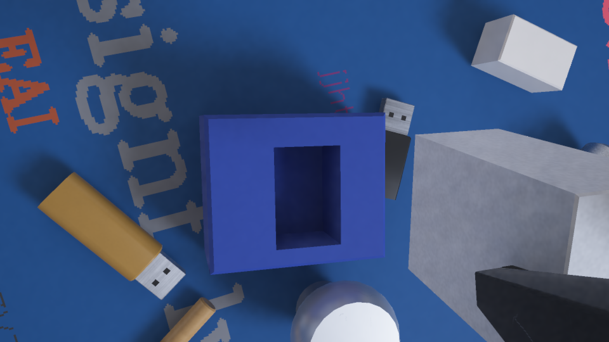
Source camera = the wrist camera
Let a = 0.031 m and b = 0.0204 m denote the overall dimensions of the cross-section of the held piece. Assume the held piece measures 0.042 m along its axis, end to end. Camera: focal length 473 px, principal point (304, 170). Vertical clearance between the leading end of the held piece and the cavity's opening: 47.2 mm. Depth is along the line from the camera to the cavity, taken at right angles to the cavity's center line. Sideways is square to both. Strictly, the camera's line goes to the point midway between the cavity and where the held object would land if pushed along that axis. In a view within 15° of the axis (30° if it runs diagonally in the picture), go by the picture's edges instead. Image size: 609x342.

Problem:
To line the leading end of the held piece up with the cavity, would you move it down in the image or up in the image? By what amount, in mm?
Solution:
13.5 mm down

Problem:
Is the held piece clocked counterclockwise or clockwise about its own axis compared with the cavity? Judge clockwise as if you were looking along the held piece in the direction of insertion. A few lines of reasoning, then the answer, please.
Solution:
Across its leading end, its midline runs from (446, 262) to (456, 131)
Matched to the cavity, that would run from (444, 262) to (459, 131)
So it's rolled about 2° counterclockwise
=> counterclockwise

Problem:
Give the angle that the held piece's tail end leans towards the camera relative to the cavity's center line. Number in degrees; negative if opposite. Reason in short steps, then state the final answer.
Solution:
If it were straight, the held piece would be seen about 34° from end-on
It's seen about 38° from end-on
Its tail end leans 38 - 34 = 4° farther from the camera, so its leading end points closer to the camera
=> -4

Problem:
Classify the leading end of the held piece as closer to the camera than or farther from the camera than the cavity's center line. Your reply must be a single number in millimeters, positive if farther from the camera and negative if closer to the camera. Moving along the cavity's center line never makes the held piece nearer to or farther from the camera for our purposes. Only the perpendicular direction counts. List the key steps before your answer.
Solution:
Leading end at (451, 199), cavity at (308, 197)
Gap along the axis ≈ 47.2 mm
Pushed straight in, it lands at (369, 175)
Its miss has a component of 48.2 px farther from the camera
Scale that way ≈ 2.97 px/mm
Offset = 48.2 / 2.97 = 16.2 mm
=> 16.2

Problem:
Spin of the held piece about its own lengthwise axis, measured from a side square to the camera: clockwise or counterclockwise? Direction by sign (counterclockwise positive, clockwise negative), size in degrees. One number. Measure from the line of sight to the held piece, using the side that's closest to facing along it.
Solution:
30

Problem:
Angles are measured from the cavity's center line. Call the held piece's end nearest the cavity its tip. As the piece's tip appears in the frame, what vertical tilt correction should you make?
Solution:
Tip tilted down

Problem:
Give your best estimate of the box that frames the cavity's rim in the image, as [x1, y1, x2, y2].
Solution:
[273, 145, 341, 250]

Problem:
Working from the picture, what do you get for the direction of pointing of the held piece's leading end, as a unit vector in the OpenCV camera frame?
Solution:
[-0.28, -0.25, 0.93]

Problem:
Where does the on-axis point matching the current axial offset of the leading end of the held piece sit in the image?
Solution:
(367, 231)
